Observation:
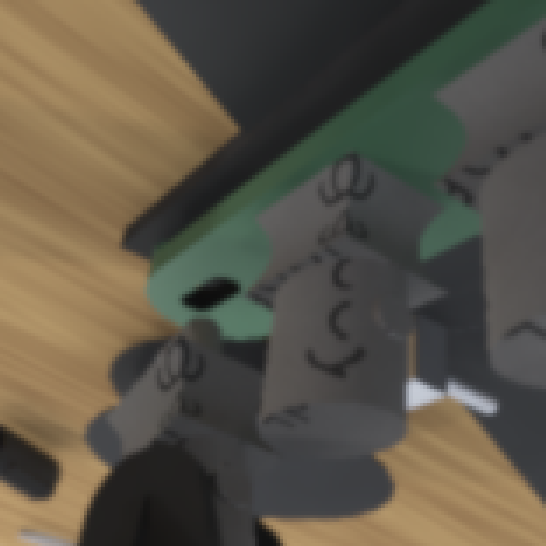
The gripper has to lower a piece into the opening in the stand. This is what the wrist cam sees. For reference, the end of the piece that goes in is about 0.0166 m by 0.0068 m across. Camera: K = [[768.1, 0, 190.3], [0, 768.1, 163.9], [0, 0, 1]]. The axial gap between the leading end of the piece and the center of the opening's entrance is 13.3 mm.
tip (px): [188, 343]
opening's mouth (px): [210, 294]
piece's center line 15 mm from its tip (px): [188, 410]
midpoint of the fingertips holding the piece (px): [188, 489]
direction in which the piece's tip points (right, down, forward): [0.00, -0.55, 0.83]
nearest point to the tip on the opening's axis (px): [199, 355]
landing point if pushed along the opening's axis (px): [201, 282]

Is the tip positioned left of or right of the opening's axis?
left

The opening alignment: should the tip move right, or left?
right

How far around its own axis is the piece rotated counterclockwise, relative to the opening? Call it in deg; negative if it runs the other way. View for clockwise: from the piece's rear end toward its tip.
2

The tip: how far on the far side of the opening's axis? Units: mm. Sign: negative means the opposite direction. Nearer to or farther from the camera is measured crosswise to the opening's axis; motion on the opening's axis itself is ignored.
-4

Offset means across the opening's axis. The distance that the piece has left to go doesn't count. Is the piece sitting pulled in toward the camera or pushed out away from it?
Pulled in toward the camera, 4 mm.

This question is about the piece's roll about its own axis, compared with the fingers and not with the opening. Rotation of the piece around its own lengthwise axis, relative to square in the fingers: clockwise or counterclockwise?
counterclockwise

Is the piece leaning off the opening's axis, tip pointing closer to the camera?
no

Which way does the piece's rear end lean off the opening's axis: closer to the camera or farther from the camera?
closer

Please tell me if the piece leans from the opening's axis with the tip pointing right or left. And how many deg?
9° left

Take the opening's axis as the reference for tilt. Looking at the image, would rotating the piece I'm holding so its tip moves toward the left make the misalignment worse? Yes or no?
Yes
